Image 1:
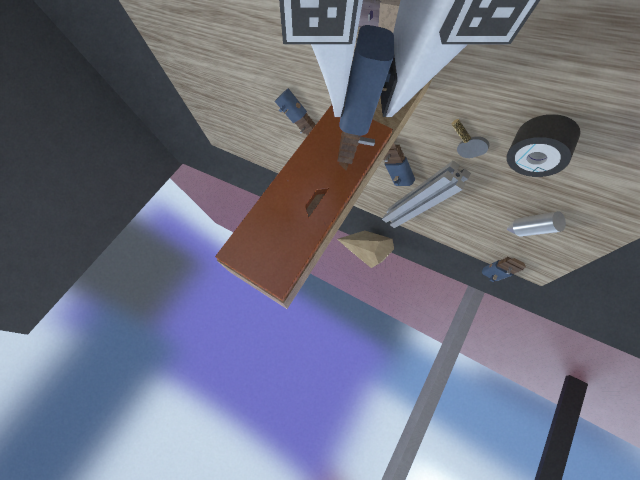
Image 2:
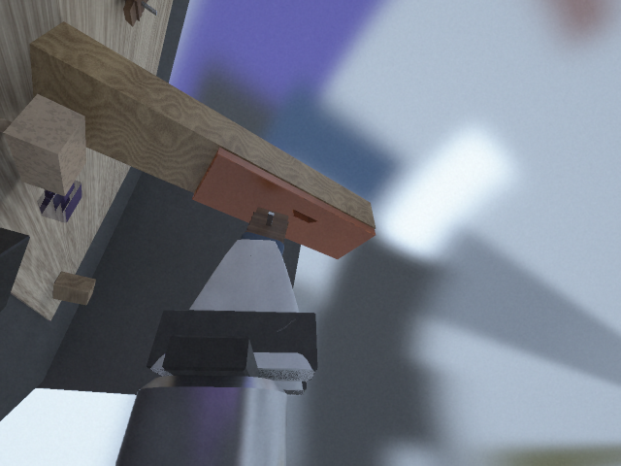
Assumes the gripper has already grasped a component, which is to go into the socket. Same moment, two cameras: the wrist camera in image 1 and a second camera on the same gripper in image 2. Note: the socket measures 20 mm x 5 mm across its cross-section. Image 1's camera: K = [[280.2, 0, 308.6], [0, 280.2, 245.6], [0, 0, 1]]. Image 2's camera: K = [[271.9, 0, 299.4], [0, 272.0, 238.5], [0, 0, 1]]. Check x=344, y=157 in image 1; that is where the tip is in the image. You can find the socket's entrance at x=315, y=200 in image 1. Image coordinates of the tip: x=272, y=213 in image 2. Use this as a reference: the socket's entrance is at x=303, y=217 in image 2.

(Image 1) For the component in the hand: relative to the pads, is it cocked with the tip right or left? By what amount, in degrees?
6° left

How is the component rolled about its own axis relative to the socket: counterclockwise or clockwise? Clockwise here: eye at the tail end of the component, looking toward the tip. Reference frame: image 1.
Counterclockwise

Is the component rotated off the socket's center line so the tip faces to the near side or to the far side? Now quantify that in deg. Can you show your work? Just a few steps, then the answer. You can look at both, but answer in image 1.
If it were straight, the component would be seen about 37° from end-on
It's seen about 48° from end-on
Its tail end leans 48 - 37 = 11° to the far side, so its tip points to the near side
Answer: 11° to the near side

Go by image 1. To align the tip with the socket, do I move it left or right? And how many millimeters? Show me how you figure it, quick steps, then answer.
Tip at x=344, y=157, socket at x=315, y=200
Gap along the axis ≈ 10.5 mm
Pushed straight in, it lands at x=341, y=169
Its miss has a component of 22.6 px right
Scale that way ≈ 1.9 px/mm
Offset = 22.6 / 1.9 = 11.9 mm
Answer: 11.9 mm left

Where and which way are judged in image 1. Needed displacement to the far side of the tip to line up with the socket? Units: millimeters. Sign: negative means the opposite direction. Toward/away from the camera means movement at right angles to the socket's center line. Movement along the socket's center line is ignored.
-20.0

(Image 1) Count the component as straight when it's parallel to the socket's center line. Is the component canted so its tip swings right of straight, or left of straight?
Left

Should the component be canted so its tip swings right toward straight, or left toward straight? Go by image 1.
Right
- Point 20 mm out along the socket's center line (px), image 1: x=316, y=178
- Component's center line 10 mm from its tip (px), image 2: x=268, y=226
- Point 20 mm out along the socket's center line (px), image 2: x=303, y=243
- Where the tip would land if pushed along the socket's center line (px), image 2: x=274, y=200
